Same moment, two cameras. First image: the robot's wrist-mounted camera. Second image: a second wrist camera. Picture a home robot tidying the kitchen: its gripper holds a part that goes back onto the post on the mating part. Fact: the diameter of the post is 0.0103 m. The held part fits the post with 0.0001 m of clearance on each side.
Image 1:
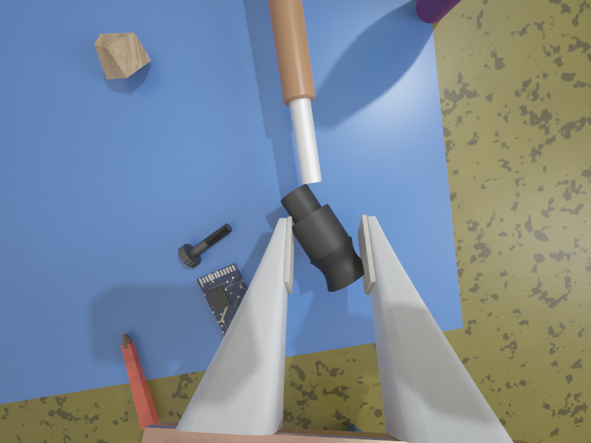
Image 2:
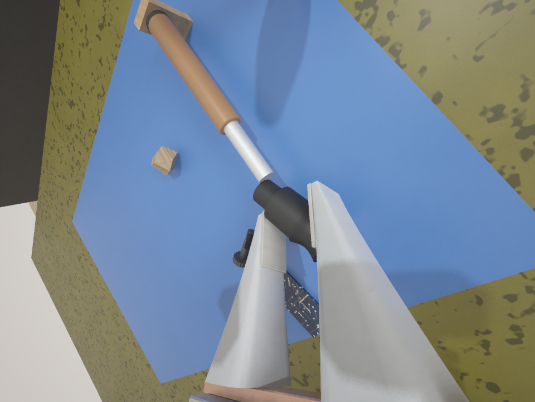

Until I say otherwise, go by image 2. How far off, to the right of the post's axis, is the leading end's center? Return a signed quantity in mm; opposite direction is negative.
-6.3
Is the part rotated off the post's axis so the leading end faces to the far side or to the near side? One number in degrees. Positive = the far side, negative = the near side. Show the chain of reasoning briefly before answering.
If it were straight, the part would be seen about 79° from end-on
It's seen about 59° from end-on
Its back end leans 79 - 59 = 20° to the near side, so its leading end points to the far side
So: 20
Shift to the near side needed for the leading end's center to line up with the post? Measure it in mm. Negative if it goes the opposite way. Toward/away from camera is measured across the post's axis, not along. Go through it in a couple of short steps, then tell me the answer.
Image 2: leading end at (262,190), post at (266,177)
Image 1: leading end at (293,192), post at (311,182)
Let g be the gap along the axis, d the offset away from image 2's camera, and s the offset to the right in image 2
s ≈ -6.3 mm
In image 2 it looks 5.0 mm out along the axis: 0.98 g + 0.22 d + 0.01 s = 5.0
In image 1 it looks -9.6 mm across the axis (right is positive): -0.61 d + 0.79 s = -9.6
Solving: g = 3.5 mm, d = 7.6 mm
So: 7.6
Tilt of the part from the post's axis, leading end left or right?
Left
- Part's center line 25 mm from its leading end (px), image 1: (320,234)
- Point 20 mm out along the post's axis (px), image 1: (317,222)
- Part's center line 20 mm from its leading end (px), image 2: (286,209)
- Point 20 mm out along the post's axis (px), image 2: (286,205)
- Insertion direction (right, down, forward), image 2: [-0.56, -0.81, 0.14]
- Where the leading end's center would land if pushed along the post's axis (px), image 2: (259,186)
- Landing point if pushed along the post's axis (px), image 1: (292,185)
